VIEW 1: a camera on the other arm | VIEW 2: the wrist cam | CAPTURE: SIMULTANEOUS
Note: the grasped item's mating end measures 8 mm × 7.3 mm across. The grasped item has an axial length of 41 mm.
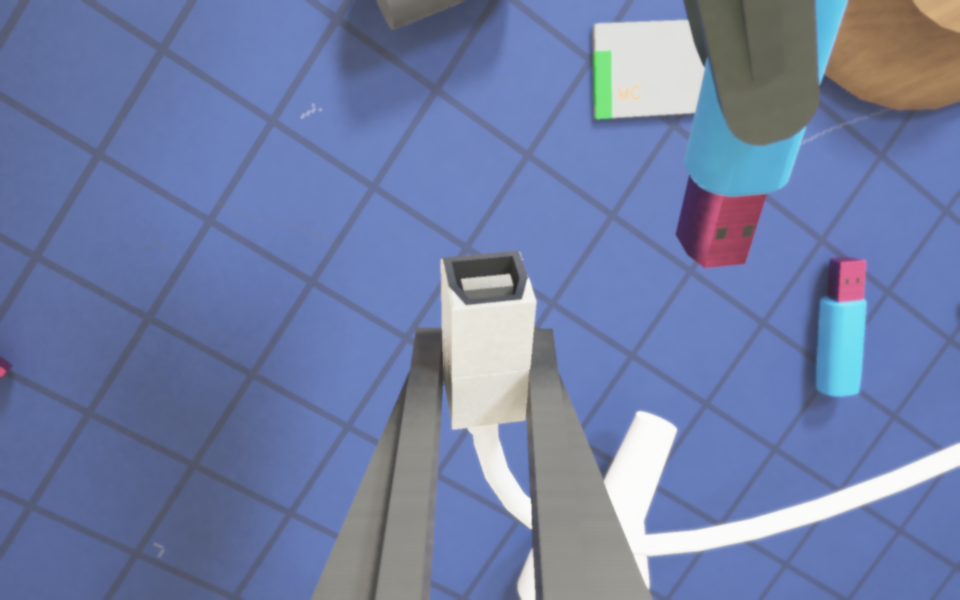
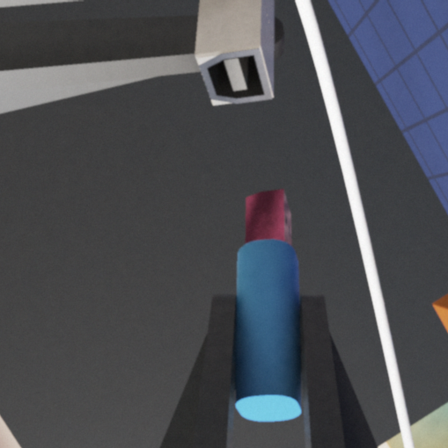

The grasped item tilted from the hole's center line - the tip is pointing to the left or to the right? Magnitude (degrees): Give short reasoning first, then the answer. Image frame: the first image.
Tip at x=713, y=250
10 mm back along its center line: x=730, y=186
If it were straight, that would be at x=731, y=187
The difference has a component of 0.2 px to the left
At about 8.35 px/mm, that's 0.2 / 8.35 = 0.0 mm
Its tail end leans asin(0.0 / 10) = 0° that way
So: 0°

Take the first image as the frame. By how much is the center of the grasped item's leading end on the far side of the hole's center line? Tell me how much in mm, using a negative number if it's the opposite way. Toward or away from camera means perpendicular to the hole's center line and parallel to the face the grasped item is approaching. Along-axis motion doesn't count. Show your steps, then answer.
The first image: tip at x=713, y=250, hole at x=487, y=277
The second image: tip at x=268, y=203, hole at x=235, y=78
Let g be the gap along the axis, d the offset away from the first image's camera, and s the offset to the right in the first image
s ≈ 28.2 mm
In the first image it looks 4.6 mm out along the axis: 0.75 g + 0.65 d - 0.12 s = 4.6
In the second image it looks 7.2 mm across the axis (right is positive): 0.99 d - 0.12 s = 7.2
Solving: g = 1.4 mm, d = 10.7 mm
So: 10.7
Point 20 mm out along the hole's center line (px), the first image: x=491, y=142
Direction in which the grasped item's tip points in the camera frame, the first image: [-0.02, 0.74, 0.67]
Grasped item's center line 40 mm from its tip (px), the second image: x=268, y=405
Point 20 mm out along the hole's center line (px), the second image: x=230, y=180
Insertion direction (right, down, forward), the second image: [0.00, -0.85, 0.53]
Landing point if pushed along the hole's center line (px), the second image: x=268, y=196
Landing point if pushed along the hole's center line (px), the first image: x=710, y=259
